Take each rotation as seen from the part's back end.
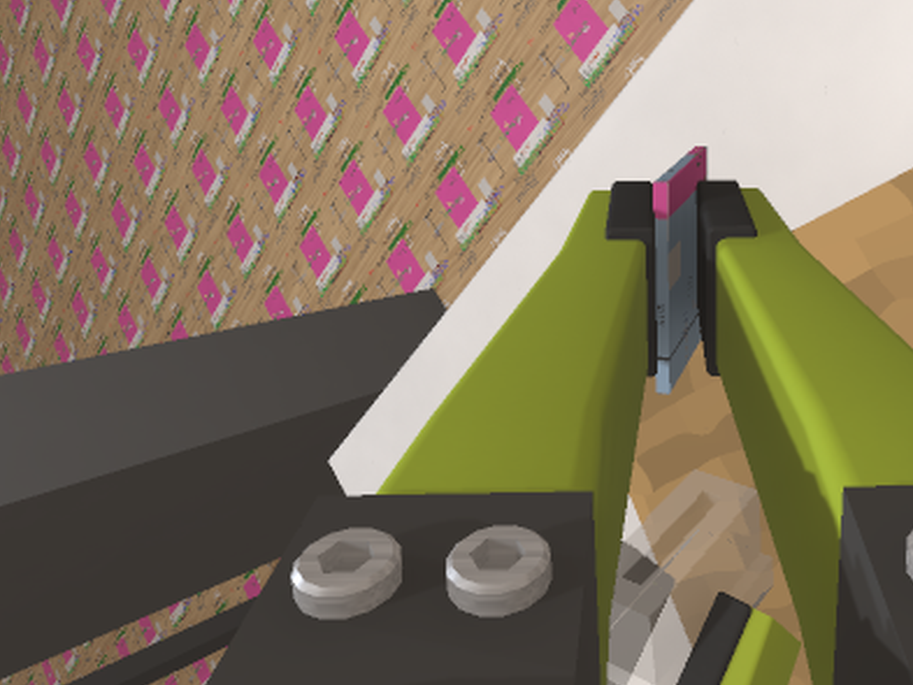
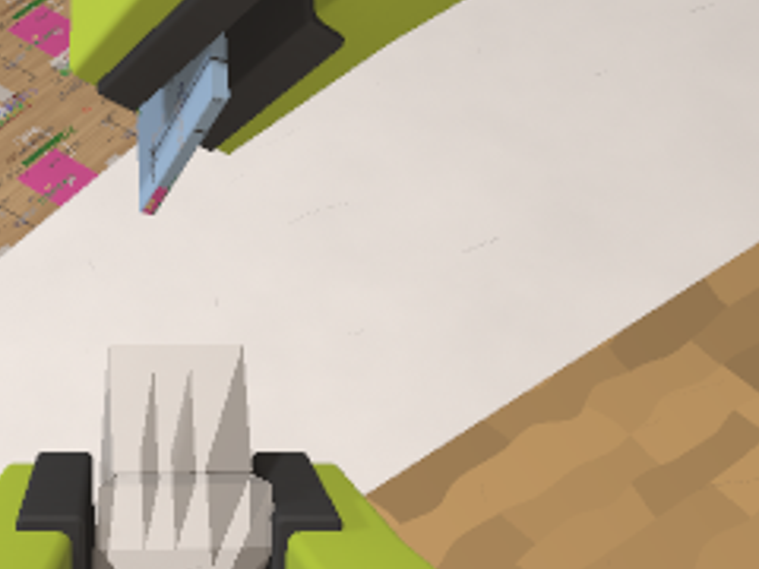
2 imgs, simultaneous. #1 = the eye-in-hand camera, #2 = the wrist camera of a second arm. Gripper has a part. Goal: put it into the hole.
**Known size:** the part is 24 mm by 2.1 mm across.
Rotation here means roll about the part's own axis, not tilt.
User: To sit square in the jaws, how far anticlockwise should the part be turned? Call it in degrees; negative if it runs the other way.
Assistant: 17

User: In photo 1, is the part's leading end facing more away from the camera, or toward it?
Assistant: Away

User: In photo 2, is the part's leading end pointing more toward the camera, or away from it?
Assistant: Toward
